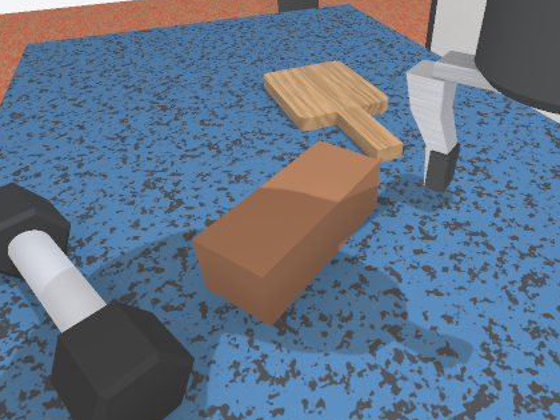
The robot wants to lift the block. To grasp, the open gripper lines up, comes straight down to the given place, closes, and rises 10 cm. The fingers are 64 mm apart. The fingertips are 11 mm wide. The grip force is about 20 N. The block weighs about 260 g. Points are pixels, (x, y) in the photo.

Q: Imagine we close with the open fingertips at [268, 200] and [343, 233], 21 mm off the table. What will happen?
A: It's held firmly, and lifts cleanly.
